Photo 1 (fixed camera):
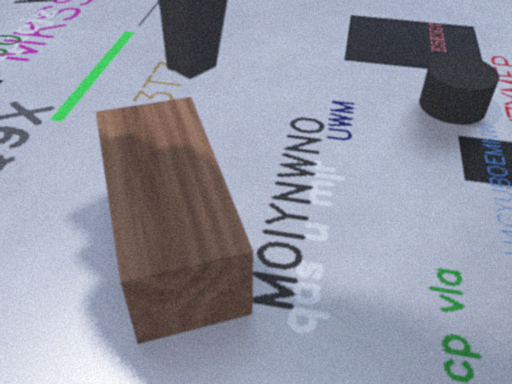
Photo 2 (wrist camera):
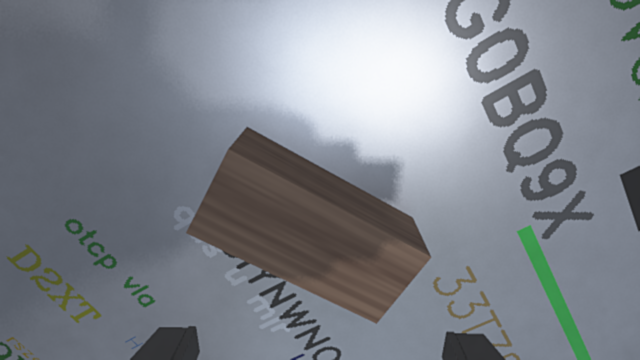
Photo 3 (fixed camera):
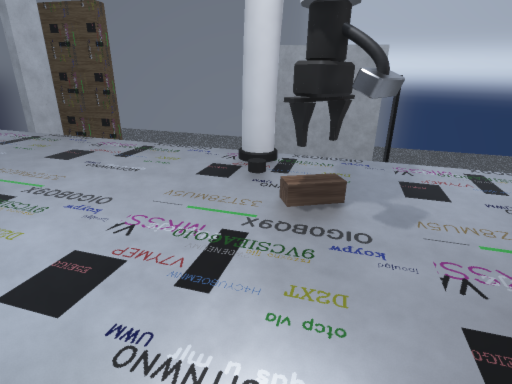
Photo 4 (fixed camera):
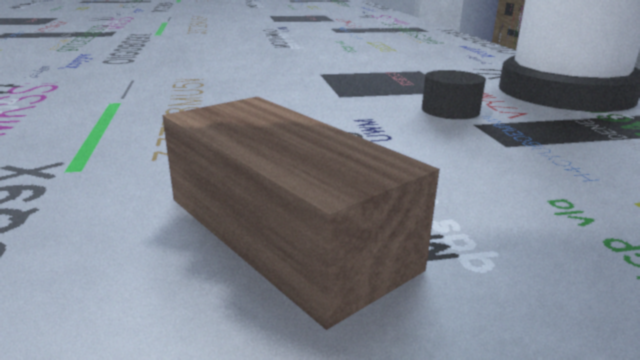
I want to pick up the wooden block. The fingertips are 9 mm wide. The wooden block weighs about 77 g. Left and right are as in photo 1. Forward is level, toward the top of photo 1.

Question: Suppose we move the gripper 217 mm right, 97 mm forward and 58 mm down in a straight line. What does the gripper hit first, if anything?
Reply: Nothing
